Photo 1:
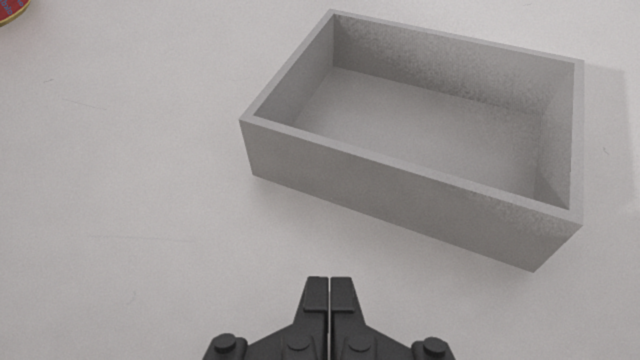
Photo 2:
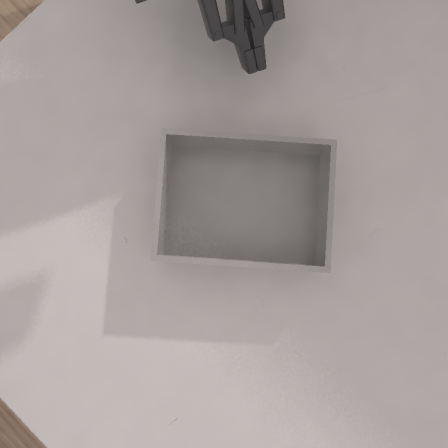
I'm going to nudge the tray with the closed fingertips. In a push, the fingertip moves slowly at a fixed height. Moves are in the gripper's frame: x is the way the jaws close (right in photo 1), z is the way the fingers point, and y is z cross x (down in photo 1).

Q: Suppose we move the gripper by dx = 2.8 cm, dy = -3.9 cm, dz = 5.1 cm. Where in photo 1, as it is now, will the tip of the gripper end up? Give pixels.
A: (401, 149)

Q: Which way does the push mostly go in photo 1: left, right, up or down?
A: up

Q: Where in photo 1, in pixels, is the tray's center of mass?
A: (412, 127)

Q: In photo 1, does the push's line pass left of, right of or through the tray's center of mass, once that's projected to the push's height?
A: Through it

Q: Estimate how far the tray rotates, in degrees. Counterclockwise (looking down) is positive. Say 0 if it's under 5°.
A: 0
